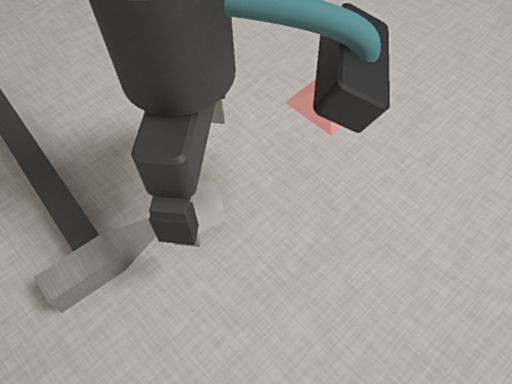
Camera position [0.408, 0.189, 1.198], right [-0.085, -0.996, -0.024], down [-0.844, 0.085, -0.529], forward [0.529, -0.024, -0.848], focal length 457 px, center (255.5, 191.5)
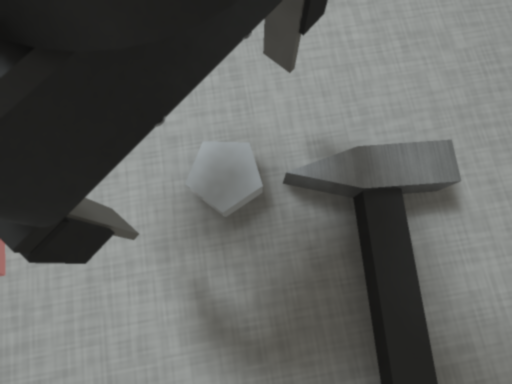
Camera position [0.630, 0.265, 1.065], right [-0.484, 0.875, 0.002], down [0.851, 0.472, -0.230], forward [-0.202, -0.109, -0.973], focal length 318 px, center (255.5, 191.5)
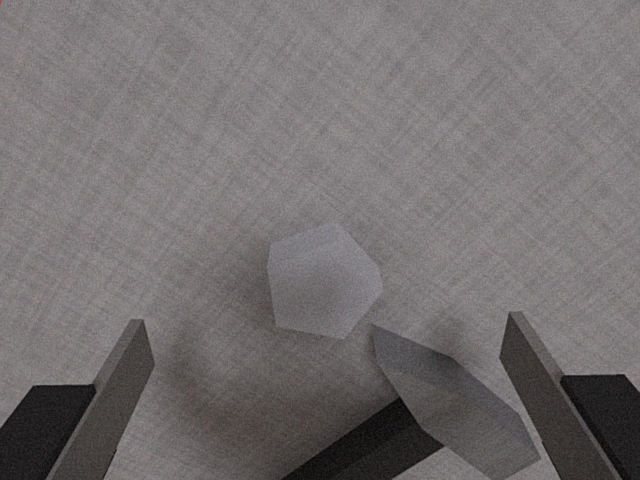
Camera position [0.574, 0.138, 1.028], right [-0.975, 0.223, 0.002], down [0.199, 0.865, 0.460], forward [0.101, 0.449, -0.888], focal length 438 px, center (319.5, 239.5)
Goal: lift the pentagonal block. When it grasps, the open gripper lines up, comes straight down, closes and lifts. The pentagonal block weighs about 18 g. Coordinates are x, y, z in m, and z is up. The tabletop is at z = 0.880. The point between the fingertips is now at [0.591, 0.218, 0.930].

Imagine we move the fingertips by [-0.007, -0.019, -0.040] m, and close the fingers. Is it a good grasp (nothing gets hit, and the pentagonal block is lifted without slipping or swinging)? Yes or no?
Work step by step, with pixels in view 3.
Open fingertips: [186, 218] and [476, 211]
Their height above the table: 0.010 m
Way in: clear.
The fingers overlap it by 0.007 m from their tips.
They only catch its edge, so the first finger pushes it aside.
Answer: No
